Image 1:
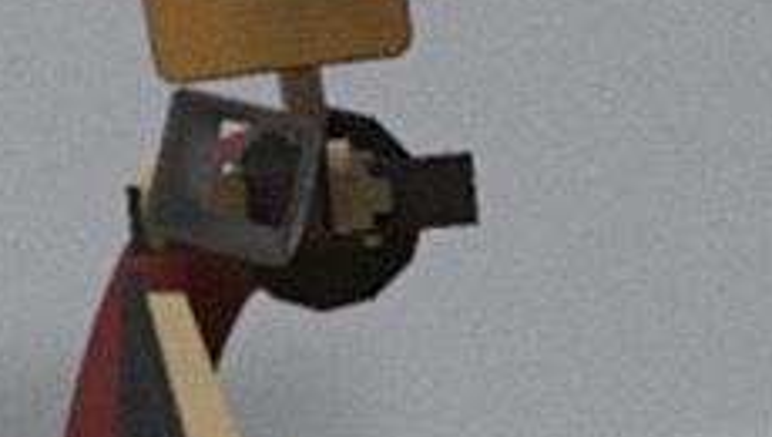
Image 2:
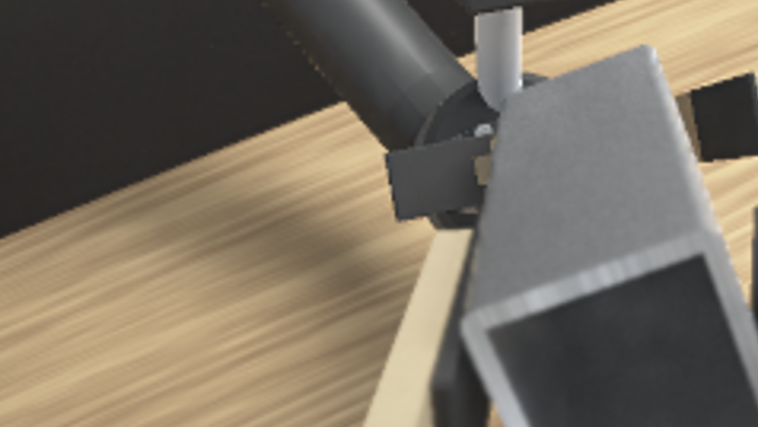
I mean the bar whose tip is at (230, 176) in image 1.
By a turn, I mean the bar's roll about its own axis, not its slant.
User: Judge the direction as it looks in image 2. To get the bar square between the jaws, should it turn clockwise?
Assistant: yes

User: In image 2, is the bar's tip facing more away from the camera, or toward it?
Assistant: away

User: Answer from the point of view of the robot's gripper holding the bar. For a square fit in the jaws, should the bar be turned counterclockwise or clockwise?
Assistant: clockwise
